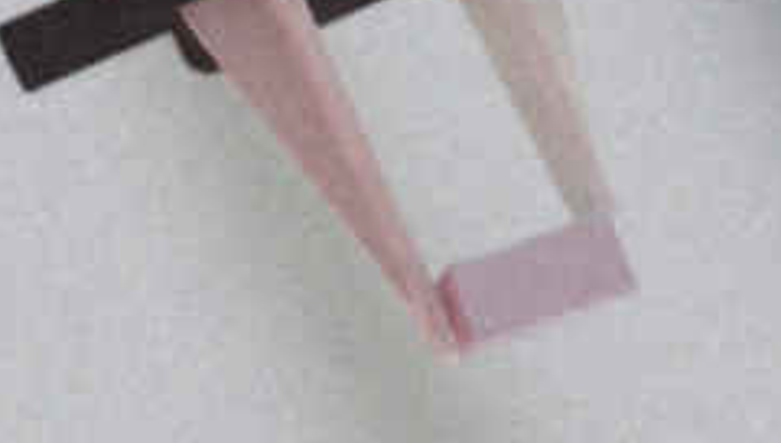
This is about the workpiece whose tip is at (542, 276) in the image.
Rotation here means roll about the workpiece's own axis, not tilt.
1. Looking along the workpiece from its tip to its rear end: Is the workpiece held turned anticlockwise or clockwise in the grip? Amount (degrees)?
Clockwise, 6.0°
